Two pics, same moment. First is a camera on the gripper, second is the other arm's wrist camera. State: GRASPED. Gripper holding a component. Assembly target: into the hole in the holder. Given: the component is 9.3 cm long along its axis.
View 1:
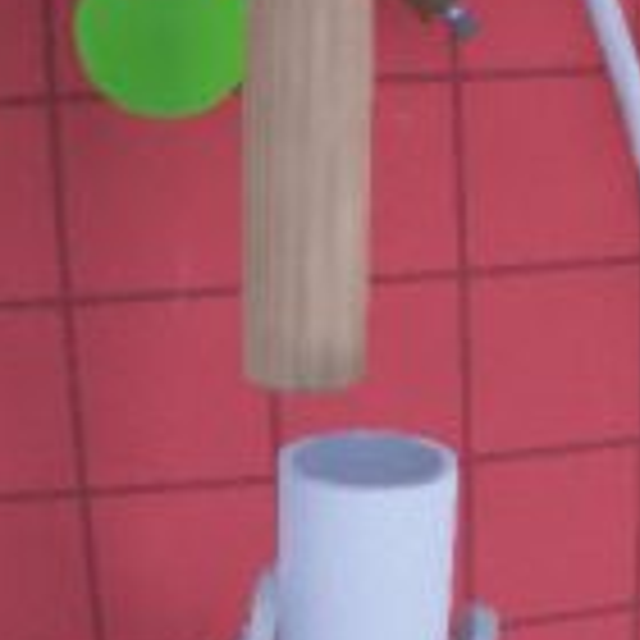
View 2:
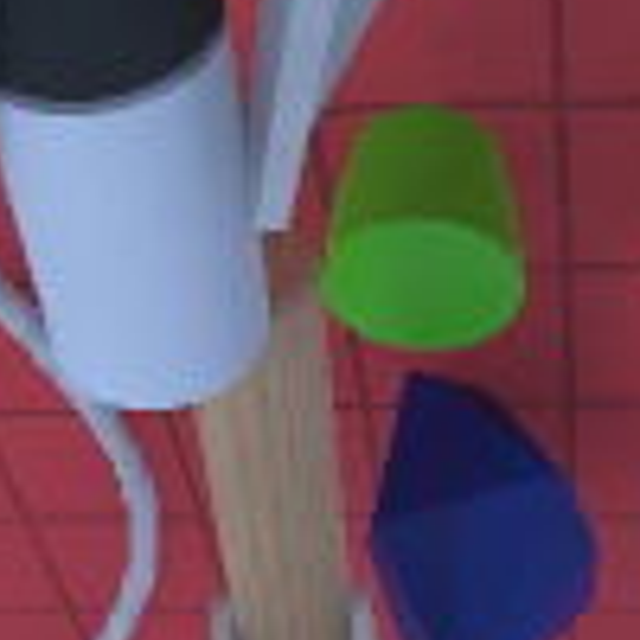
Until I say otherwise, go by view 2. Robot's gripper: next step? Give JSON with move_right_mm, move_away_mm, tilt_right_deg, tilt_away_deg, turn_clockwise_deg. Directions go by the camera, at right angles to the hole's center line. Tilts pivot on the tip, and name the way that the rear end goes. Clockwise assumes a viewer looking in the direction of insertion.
{"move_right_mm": -9.6, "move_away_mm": -12.6, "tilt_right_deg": 0, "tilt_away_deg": 0, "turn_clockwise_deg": 0}
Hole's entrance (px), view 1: [368, 459]
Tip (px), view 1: [303, 380]
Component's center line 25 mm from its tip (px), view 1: [306, 194]
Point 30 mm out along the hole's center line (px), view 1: [375, 221]
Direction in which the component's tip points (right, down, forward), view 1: [-0.01, 0.99, 0.15]
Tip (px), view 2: [242, 263]
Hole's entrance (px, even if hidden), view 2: [160, 324]
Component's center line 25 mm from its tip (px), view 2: [264, 406]
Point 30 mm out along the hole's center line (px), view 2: [196, 496]
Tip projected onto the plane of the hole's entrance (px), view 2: [236, 223]
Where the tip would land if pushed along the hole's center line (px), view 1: [302, 424]
